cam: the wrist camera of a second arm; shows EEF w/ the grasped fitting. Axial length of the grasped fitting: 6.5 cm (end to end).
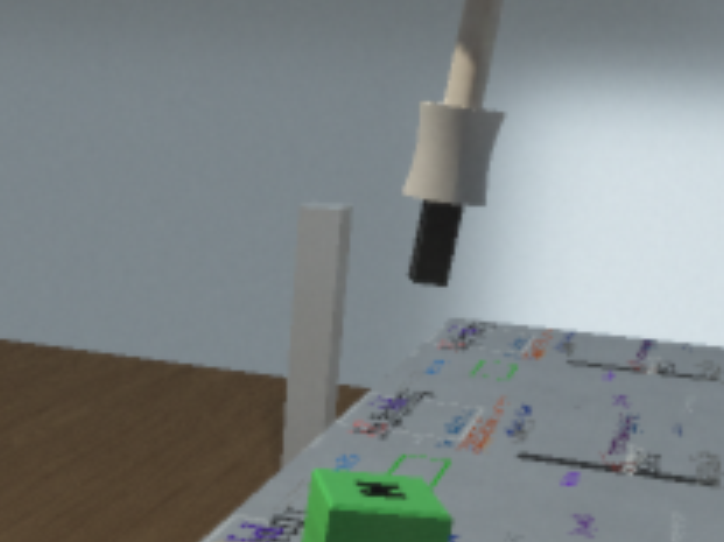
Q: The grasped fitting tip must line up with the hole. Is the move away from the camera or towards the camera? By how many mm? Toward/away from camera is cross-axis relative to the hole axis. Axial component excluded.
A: 25.3 mm towards
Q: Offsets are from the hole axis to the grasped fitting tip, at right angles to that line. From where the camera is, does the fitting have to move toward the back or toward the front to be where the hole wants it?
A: front
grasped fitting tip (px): [427, 282]
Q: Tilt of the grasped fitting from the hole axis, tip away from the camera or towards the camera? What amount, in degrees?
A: 2 degrees away
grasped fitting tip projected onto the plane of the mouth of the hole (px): [401, 427]
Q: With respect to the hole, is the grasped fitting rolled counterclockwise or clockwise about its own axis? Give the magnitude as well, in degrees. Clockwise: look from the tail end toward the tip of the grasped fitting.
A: Hard to tell from this view: probably between 17 degrees clockwise and 30 degrees counterclockwise. A closer look or another angle would help.
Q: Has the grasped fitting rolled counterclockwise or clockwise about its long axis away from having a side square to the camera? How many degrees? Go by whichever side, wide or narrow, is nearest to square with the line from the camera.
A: Hard to tell from this view: probably between 24 degrees clockwise and 23 degrees counterclockwise. I'd look again from closer, or from another side.
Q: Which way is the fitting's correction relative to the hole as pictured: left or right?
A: Left
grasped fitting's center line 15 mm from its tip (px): [455, 139]
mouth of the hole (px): [380, 490]
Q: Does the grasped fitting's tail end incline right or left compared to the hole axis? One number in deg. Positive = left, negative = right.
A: -1
